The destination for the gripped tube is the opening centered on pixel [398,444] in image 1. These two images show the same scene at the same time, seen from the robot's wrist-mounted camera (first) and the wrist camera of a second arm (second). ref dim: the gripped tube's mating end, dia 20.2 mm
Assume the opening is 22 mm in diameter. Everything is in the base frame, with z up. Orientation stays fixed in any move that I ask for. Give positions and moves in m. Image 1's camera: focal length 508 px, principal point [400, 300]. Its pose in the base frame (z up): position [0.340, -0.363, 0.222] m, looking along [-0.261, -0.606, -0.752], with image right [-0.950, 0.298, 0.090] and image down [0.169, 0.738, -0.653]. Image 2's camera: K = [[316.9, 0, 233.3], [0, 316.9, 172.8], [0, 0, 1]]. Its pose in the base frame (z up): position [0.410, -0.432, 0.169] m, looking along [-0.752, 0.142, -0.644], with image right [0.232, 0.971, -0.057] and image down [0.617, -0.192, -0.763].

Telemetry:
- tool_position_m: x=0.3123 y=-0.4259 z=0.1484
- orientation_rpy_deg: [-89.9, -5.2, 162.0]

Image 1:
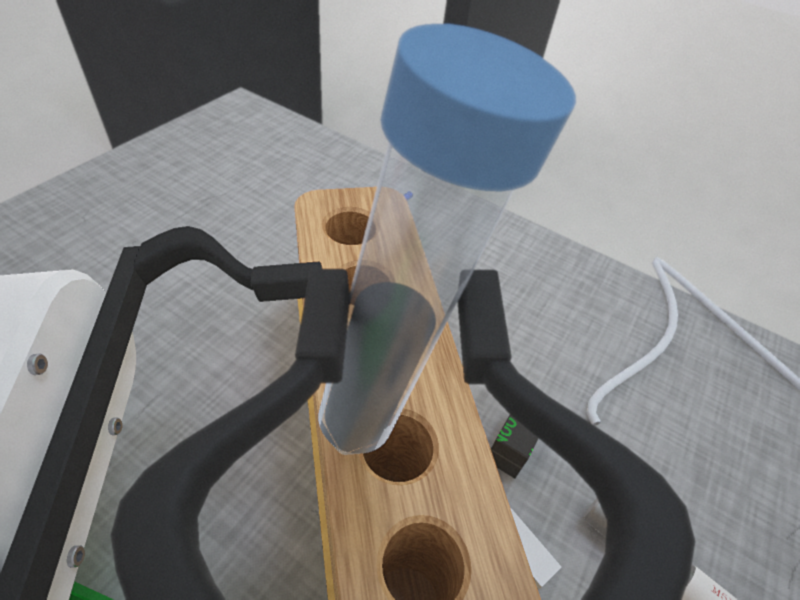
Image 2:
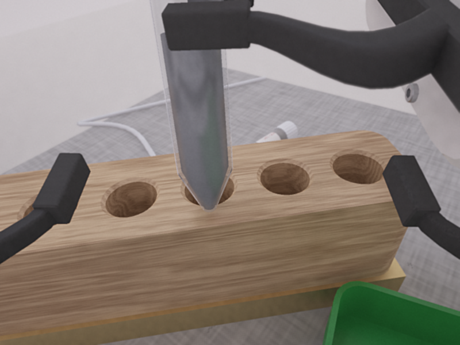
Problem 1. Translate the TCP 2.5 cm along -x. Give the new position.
x=0.2873 y=-0.4259 z=0.1484

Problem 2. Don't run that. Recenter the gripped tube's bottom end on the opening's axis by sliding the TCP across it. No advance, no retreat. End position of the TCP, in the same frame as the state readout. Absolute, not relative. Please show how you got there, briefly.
Now at x=0.3123 y=-0.4259 z=0.1484
Move by x=-0.0161 y=0.0023 z=0.0000
x: 0.3123 - 0.0161 = 0.2962
y: -0.4259 + 0.0023 = -0.4236
z: 0.1484 + 0.0000 = 0.1484
=> x=0.2962 y=-0.4236 z=0.1484
